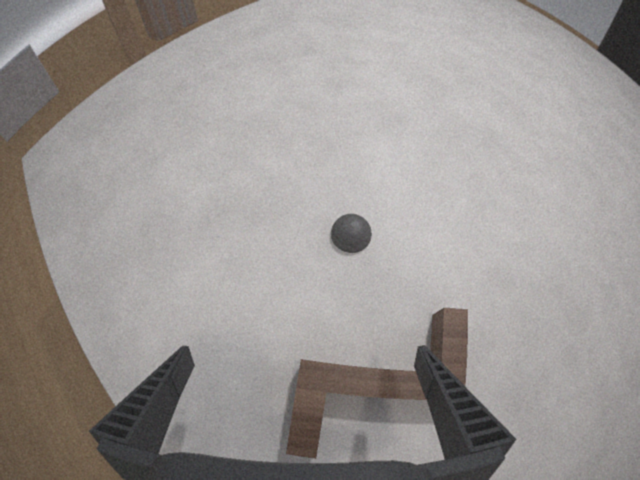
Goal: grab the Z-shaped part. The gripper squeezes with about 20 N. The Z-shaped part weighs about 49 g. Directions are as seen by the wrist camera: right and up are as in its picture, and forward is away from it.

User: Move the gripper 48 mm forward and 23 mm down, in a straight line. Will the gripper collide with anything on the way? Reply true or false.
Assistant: true
